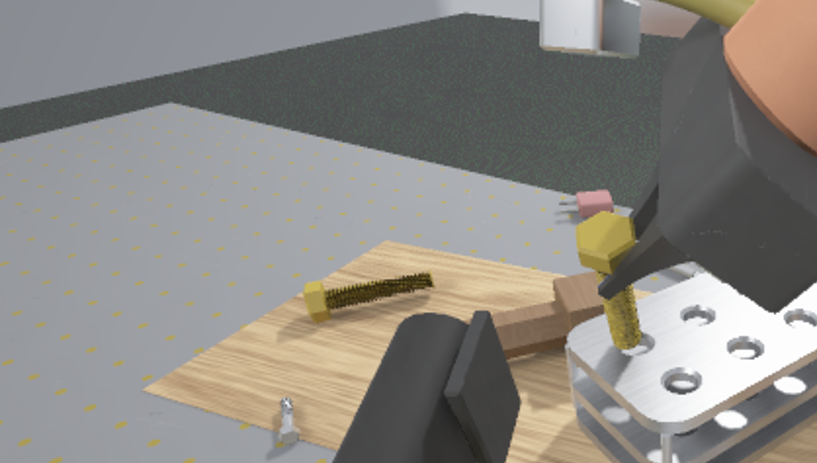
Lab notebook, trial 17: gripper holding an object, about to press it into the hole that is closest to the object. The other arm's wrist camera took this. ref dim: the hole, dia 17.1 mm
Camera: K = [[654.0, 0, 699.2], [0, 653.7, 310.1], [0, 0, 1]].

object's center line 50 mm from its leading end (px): x=614, y=279
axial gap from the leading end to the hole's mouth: 3.8 mm

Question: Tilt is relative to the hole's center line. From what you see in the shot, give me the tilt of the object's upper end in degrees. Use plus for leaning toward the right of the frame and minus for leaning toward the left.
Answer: -4°

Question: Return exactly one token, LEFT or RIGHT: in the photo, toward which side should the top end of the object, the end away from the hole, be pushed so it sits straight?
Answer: RIGHT
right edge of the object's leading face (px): x=640, y=336
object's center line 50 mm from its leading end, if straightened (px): x=622, y=254

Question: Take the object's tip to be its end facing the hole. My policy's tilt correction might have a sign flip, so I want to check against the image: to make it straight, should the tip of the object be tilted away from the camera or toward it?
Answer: The tip should be tilted toward the camera.

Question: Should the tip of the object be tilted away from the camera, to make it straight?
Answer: No
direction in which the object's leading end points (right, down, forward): [0.02, 0.58, 0.82]
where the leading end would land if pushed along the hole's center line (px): x=627, y=343
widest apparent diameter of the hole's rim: 32 px
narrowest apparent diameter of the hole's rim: 19 px
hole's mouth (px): x=635, y=343
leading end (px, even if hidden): x=626, y=337
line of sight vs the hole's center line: 54 degrees
